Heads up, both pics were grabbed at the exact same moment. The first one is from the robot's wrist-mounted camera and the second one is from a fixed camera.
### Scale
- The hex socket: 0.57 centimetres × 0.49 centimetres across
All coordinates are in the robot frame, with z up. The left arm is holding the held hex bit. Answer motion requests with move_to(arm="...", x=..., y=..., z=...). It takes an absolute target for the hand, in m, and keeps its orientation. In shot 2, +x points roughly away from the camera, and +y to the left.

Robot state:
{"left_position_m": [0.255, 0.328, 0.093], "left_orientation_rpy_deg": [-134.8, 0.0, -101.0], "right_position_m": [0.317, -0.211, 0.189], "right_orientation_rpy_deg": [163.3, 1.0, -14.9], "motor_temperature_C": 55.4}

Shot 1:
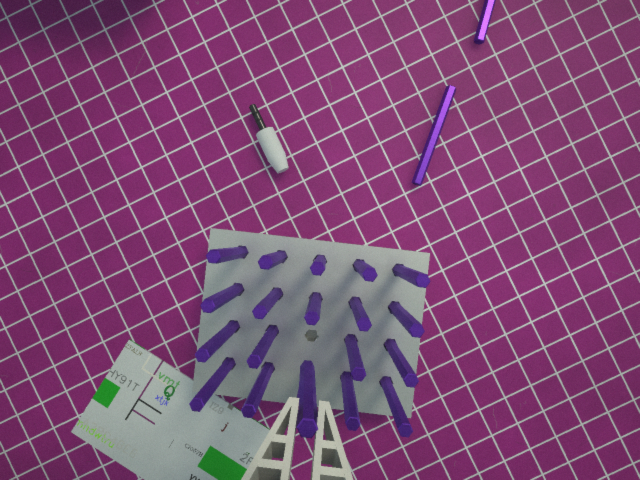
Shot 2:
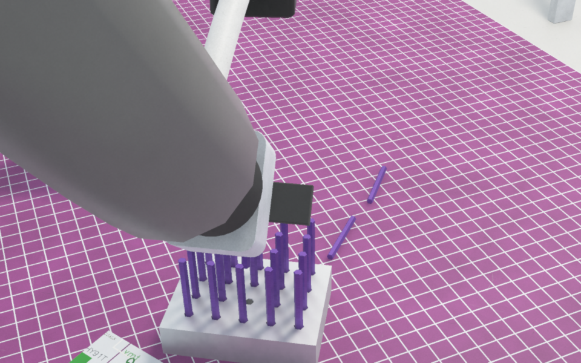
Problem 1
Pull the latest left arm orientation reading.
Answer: [-134.8, 0.0, -101.0]
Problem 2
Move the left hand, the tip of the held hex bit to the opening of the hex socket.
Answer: move_to(arm="left", x=0.258, y=0.328, z=0.062)
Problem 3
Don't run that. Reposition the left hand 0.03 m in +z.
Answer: move_to(arm="left", x=0.255, y=0.328, z=0.123)
